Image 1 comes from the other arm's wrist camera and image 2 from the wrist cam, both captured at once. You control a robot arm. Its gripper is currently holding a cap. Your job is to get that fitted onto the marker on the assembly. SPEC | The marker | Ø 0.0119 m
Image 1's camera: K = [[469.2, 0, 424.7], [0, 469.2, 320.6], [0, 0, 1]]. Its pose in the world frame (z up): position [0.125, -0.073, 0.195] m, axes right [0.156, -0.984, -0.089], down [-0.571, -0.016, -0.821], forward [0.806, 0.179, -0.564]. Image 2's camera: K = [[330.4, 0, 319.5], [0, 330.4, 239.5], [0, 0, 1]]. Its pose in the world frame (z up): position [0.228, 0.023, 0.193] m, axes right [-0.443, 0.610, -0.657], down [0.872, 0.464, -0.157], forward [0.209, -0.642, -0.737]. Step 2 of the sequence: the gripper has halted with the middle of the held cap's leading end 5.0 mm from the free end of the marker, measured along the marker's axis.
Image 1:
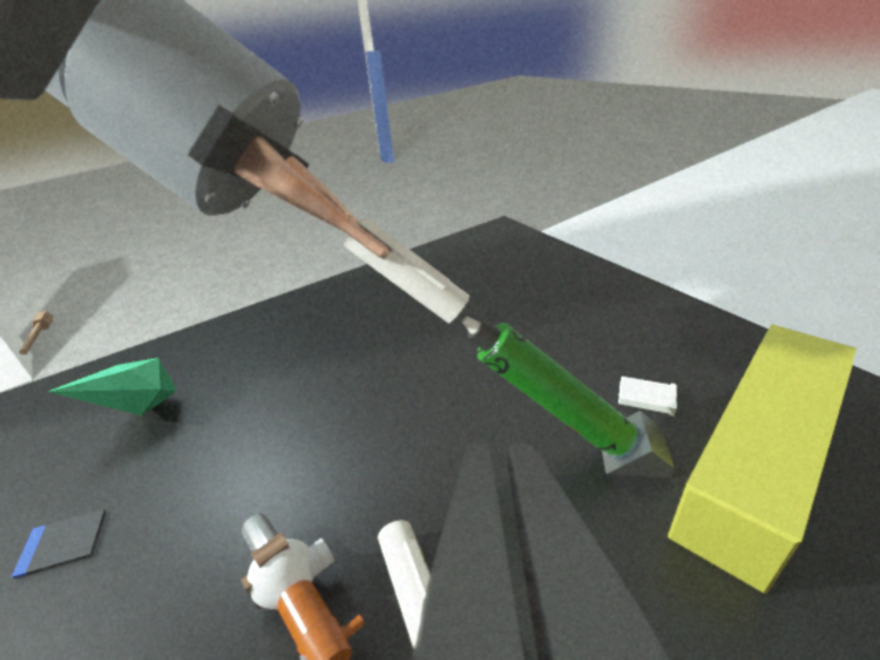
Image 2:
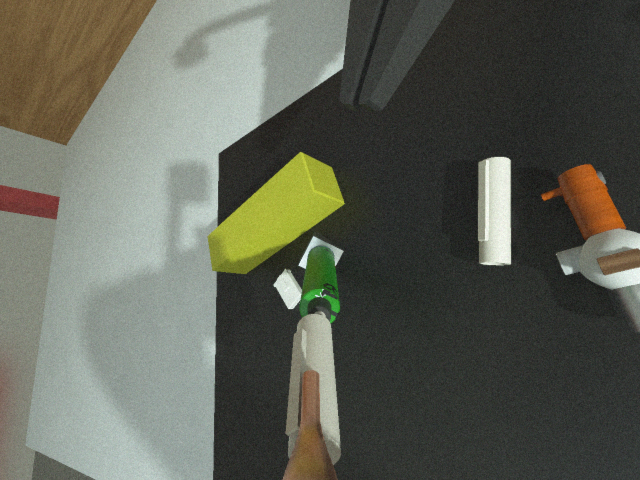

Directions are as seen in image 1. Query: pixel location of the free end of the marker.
x=464, y=319

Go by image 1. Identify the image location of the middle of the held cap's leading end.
x=459, y=309

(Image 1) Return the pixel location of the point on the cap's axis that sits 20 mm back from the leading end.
x=421, y=281

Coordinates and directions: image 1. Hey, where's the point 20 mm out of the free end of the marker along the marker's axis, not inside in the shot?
x=428, y=292

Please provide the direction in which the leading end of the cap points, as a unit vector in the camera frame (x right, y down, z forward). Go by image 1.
[0.80, 0.59, 0.10]

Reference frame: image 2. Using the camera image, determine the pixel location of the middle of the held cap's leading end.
x=314, y=327

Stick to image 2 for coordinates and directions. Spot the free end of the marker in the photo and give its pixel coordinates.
x=319, y=323

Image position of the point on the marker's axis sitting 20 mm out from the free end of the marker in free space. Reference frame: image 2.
x=318, y=348

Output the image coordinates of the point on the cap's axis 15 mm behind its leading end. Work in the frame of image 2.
x=314, y=352

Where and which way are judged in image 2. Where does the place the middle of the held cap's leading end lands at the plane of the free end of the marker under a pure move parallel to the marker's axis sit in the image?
x=314, y=322

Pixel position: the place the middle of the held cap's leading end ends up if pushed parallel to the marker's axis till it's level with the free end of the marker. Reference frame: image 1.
x=468, y=316

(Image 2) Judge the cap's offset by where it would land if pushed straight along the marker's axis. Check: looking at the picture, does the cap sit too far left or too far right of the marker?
Too far left

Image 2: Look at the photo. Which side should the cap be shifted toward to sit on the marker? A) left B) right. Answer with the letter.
B

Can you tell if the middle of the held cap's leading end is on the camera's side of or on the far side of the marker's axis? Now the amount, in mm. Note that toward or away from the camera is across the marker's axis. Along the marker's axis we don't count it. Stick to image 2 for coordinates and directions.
0.6 mm to the camera's side

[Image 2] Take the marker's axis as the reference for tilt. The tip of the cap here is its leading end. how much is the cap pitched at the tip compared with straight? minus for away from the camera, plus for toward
+9.3°

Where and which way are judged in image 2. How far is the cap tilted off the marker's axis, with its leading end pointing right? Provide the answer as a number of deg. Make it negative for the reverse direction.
-2.1

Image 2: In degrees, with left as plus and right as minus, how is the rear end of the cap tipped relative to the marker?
-2.1°

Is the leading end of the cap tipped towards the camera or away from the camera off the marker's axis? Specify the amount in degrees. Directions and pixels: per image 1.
9.5° towards

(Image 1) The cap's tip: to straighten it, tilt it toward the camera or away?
Away, by 9.5°.
